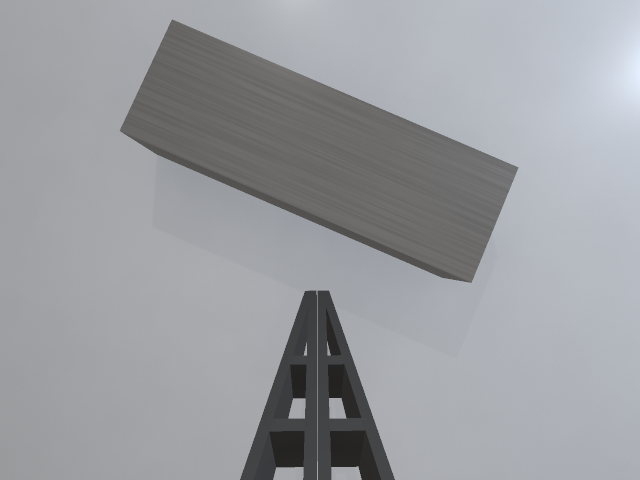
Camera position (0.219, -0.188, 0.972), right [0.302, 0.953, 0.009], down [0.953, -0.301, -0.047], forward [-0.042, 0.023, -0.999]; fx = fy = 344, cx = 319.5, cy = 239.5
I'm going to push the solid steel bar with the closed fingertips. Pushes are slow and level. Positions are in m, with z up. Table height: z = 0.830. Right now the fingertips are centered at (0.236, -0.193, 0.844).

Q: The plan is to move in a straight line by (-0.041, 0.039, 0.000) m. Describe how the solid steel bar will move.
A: It slides, and turns counterclockwise by about 25° (seen from above).

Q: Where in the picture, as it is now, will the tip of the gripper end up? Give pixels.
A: (383, 166)

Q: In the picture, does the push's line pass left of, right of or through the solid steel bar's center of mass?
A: Right of it

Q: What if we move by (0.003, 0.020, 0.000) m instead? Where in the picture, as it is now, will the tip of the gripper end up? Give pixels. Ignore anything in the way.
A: (369, 294)

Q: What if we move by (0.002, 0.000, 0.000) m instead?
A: (318, 308)

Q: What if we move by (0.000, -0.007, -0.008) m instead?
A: (299, 306)

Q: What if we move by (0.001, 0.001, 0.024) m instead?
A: (320, 315)

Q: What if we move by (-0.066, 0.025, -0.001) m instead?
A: (326, 117)
